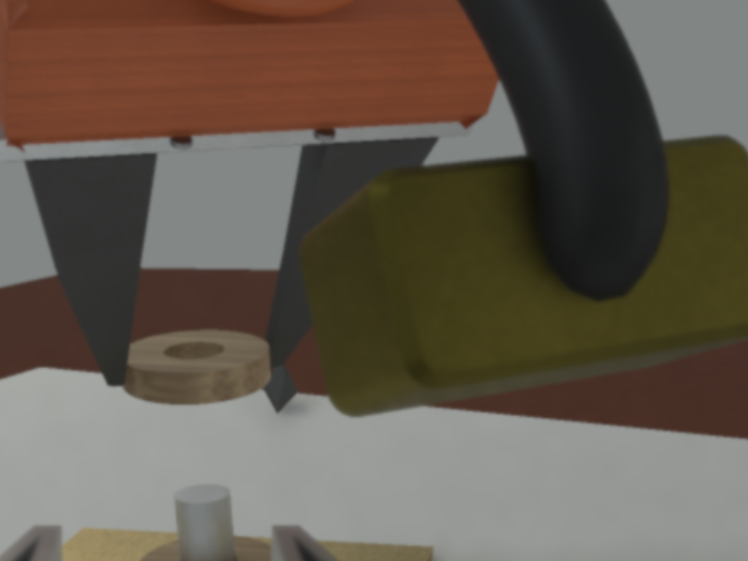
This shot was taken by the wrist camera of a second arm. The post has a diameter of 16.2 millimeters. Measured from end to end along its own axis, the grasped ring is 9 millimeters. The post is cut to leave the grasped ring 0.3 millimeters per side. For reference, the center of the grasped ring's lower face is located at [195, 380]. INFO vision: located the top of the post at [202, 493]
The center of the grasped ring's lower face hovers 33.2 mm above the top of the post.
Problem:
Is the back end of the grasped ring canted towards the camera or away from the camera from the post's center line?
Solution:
towards

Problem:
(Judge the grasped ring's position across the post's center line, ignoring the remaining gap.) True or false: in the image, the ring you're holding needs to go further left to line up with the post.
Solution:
True

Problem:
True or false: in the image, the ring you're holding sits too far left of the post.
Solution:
False
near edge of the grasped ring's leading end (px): [197, 404]
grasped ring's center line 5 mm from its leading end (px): [194, 363]
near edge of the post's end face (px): [202, 502]
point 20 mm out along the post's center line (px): [196, 426]
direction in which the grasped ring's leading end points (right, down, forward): [0.06, 0.93, 0.35]
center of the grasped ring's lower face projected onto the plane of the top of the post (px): [205, 493]
